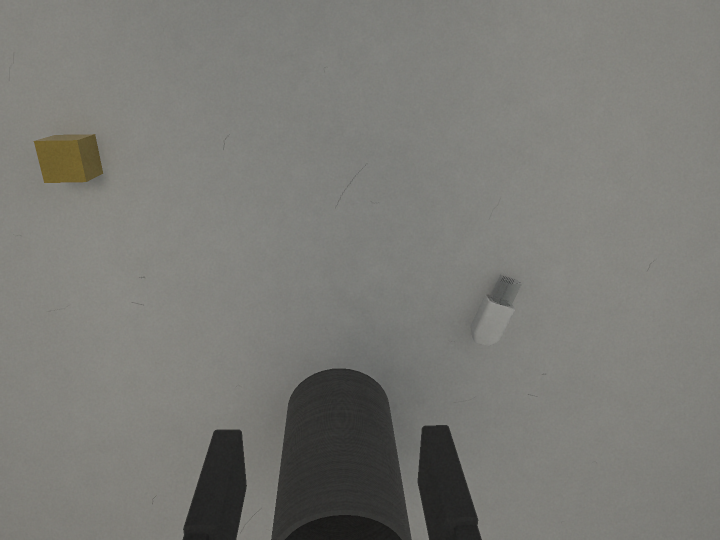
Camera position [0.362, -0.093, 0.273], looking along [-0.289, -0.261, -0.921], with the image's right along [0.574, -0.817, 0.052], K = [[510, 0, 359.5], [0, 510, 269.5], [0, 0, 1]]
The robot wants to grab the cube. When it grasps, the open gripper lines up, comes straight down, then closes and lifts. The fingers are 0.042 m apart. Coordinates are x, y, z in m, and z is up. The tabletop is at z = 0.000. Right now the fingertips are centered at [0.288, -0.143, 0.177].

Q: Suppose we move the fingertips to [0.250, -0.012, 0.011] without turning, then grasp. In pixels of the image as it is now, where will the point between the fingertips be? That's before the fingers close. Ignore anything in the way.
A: [69, 154]

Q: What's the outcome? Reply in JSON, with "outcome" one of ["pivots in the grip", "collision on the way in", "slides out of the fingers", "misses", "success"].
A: {"outcome": "success"}
